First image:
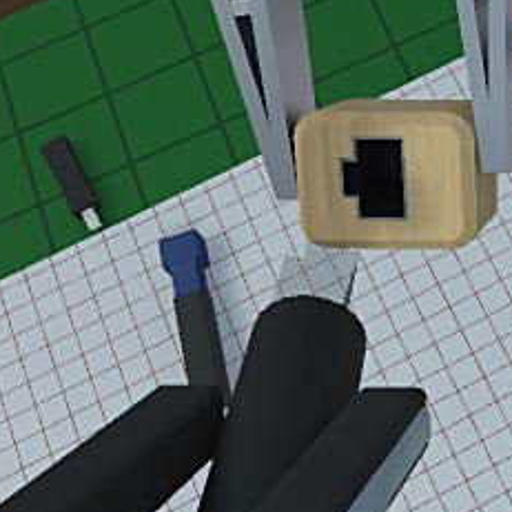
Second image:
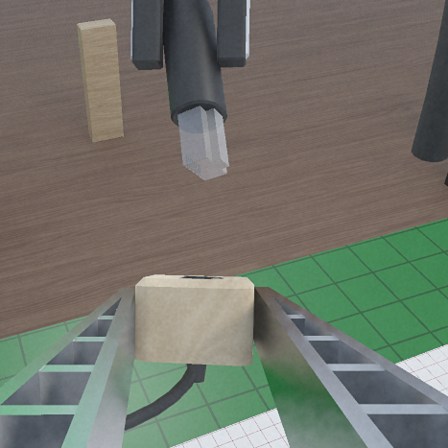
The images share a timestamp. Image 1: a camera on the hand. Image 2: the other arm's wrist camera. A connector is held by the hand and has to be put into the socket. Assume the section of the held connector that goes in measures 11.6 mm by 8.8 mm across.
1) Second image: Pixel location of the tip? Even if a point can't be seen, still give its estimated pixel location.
(205, 170)

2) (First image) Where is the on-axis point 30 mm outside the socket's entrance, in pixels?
(315, 218)

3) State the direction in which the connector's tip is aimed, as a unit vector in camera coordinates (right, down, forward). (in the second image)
[0.08, 0.94, -0.33]

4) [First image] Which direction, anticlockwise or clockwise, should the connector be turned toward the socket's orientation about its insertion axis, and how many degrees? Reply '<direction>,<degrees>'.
anticlockwise,22

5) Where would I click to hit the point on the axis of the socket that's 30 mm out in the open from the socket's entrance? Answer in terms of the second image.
(200, 153)

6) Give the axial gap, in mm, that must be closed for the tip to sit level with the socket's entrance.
27.1 mm

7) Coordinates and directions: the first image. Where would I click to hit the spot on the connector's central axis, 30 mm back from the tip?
(289, 425)

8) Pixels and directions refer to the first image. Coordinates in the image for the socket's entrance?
(380, 178)

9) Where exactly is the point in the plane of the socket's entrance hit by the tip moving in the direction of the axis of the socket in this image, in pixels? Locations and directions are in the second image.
(203, 276)

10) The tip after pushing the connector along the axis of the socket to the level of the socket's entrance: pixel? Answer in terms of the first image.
(380, 236)

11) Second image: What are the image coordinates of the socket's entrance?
(198, 277)

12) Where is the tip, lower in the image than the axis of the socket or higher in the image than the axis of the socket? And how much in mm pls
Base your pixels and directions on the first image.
Lower, 9.0 mm

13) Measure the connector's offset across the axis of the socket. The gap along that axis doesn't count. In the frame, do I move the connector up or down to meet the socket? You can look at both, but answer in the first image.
up

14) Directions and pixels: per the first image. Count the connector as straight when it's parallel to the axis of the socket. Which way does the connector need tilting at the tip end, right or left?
Right

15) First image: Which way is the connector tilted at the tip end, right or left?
Left

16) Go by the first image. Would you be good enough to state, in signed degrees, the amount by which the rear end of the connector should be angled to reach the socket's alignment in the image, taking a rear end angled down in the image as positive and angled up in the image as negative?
-19°

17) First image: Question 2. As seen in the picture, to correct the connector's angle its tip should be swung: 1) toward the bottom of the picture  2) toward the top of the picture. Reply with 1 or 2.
1

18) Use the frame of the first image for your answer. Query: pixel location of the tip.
(323, 280)

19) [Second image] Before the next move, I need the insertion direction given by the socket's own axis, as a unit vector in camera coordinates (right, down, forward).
[-0.02, 1.00, 0.01]
